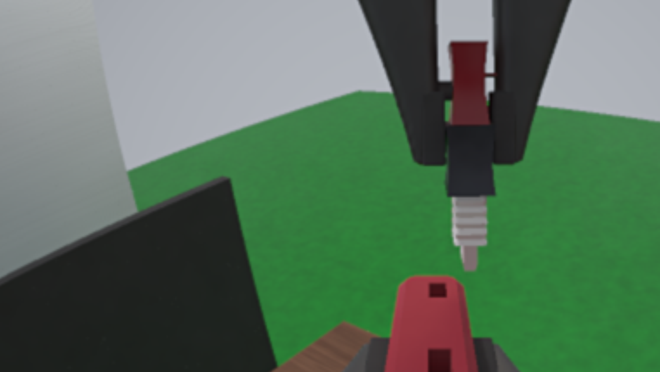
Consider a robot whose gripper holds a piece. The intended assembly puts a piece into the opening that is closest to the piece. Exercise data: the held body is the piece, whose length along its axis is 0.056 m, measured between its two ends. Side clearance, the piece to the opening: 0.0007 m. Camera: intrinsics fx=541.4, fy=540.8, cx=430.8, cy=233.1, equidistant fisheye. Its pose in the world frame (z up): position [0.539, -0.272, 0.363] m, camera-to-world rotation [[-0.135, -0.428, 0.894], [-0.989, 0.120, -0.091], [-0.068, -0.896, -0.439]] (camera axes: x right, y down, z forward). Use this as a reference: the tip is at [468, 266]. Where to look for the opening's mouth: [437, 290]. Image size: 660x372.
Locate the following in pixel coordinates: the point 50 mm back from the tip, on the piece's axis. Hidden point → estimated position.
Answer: [467, 69]
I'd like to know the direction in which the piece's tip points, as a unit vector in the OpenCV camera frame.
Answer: [0.02, 0.97, 0.26]
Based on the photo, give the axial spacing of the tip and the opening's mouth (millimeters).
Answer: 6 mm
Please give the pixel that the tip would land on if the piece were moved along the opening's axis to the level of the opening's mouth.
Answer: [468, 289]
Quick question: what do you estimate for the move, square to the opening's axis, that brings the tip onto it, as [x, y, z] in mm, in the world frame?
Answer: [0.5, 8.1, 0.7]
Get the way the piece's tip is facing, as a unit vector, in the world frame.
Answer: [-0.18, 0.07, -0.98]
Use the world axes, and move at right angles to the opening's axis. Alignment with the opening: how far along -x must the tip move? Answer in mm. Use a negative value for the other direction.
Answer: -1
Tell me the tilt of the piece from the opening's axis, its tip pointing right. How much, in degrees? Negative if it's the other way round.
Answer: 1
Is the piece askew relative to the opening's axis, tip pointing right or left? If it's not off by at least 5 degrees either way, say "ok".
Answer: ok
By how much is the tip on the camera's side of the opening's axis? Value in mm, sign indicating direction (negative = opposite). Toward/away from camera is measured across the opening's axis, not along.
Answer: -1
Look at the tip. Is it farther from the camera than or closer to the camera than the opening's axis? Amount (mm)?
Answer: farther, 1 mm
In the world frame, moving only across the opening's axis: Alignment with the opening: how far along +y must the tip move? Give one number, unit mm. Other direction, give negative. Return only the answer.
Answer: 8
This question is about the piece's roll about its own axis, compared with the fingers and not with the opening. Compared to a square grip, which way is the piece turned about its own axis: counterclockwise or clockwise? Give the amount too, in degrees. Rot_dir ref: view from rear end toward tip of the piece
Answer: 0 degrees
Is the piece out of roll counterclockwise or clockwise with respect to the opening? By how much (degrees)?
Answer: 0 degrees
